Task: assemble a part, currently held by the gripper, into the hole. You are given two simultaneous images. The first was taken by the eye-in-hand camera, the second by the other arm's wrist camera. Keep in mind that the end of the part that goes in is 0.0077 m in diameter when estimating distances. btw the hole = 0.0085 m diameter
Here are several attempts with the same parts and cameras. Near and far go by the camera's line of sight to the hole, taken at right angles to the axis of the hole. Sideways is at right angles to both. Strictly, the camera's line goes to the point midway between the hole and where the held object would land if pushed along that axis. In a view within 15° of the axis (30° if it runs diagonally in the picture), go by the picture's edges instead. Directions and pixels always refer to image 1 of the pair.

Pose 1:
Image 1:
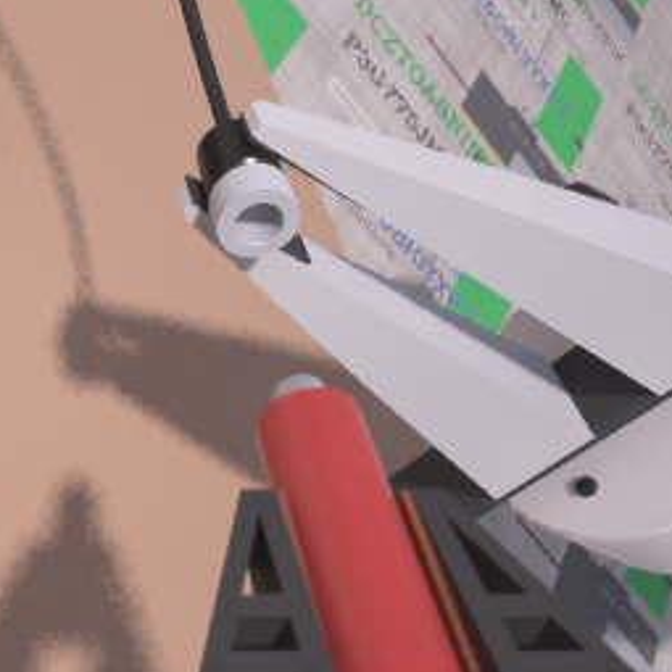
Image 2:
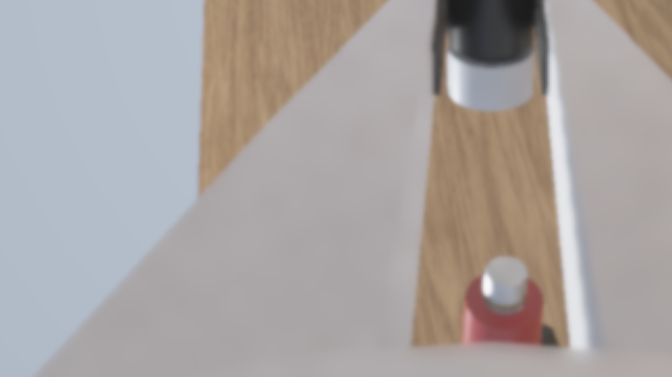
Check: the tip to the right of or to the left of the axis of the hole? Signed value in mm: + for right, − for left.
-2.4
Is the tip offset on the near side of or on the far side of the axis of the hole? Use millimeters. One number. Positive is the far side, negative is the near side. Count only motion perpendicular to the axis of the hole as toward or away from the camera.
+1.4
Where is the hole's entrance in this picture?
(258, 224)
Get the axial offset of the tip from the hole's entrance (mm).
37.6 mm

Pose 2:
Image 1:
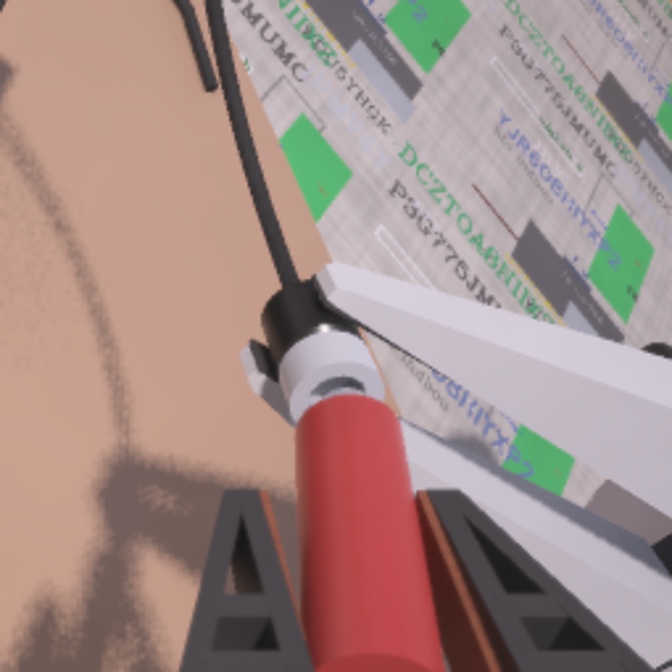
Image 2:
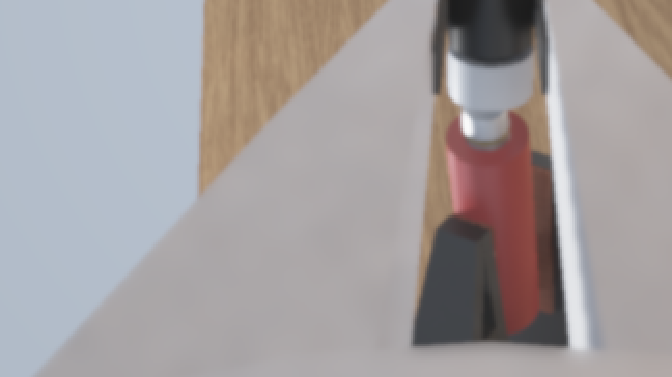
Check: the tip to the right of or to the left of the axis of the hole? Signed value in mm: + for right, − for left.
+0.6
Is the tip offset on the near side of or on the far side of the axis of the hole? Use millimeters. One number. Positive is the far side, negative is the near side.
-1.2
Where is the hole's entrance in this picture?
(336, 399)
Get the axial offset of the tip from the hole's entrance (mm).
3.7 mm

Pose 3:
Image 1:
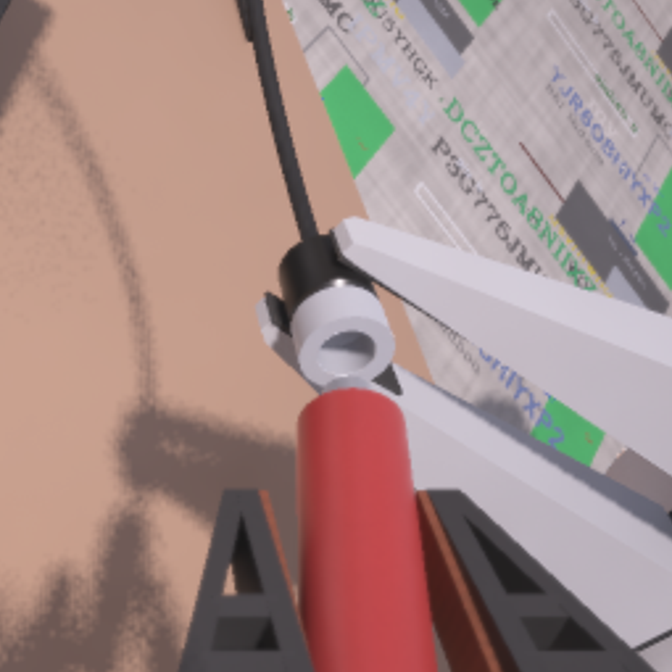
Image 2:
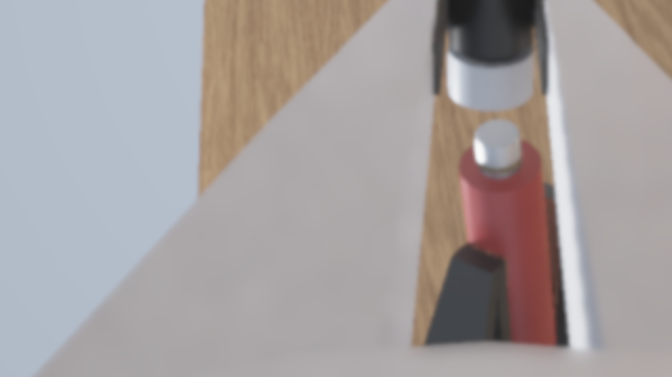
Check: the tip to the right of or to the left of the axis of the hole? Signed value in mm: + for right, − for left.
-1.6
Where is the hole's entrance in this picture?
(346, 353)
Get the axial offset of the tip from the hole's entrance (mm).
9.4 mm

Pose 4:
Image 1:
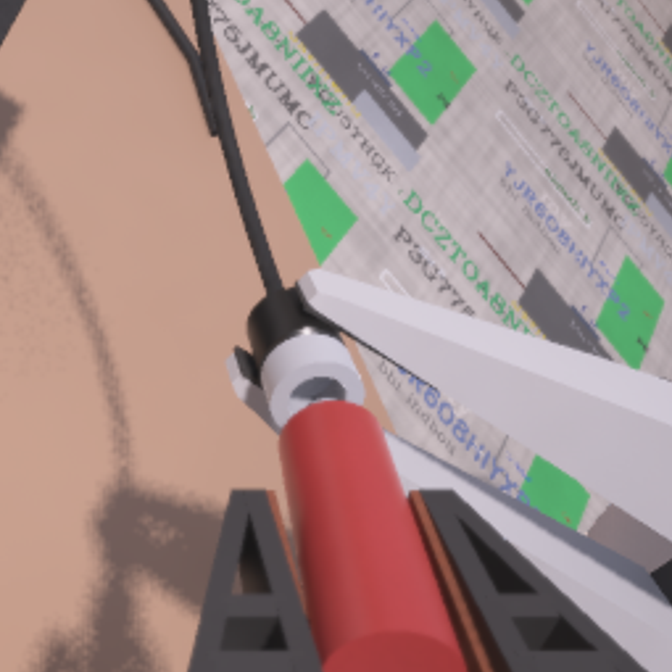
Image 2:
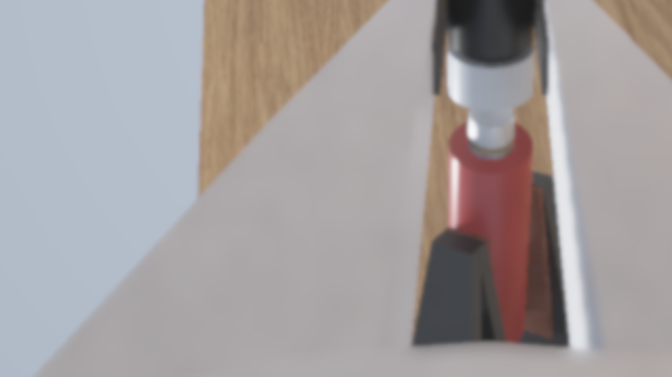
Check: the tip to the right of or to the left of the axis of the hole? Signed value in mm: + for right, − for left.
-0.1
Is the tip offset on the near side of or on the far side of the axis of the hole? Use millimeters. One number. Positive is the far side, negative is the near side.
+0.1
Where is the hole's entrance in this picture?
(317, 400)
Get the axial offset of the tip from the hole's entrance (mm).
4.7 mm

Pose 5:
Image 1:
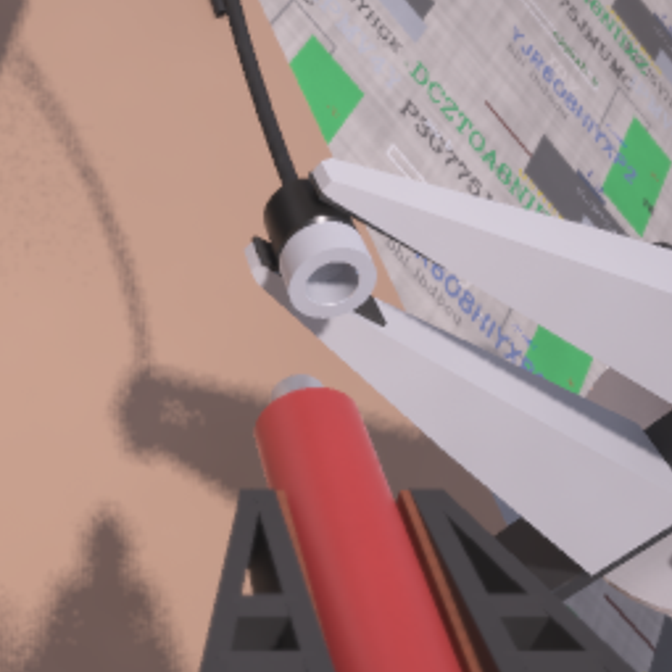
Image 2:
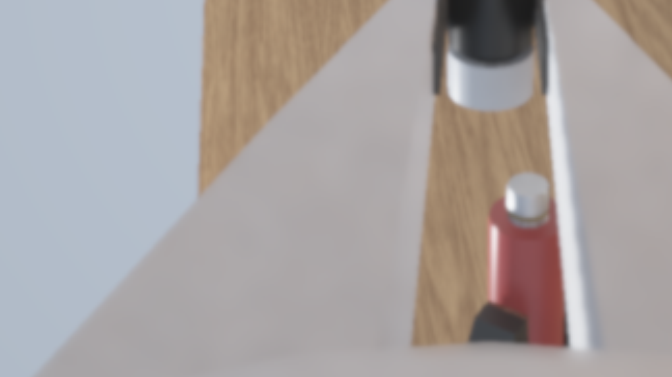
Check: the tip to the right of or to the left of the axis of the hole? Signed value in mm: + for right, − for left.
-10.6
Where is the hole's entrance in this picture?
(332, 284)
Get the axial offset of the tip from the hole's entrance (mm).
25.1 mm

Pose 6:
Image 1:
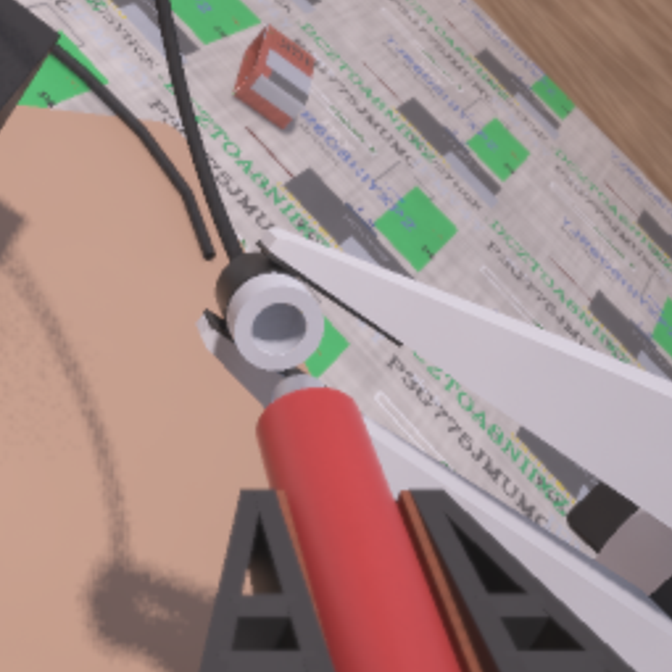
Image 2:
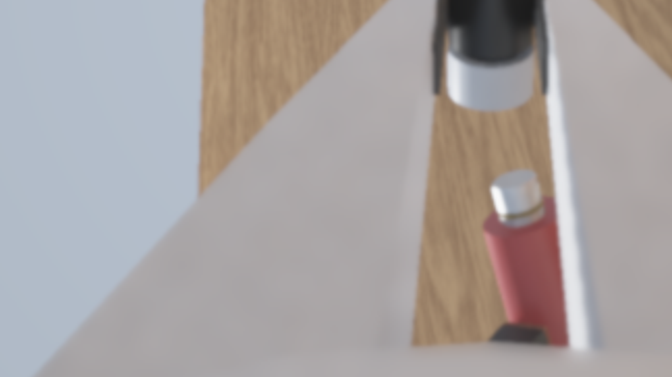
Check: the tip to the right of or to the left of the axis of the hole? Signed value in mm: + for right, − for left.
-2.5
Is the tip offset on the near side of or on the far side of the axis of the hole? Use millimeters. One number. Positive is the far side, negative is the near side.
+3.7
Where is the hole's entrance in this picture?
(278, 329)
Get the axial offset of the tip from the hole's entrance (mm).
16.1 mm
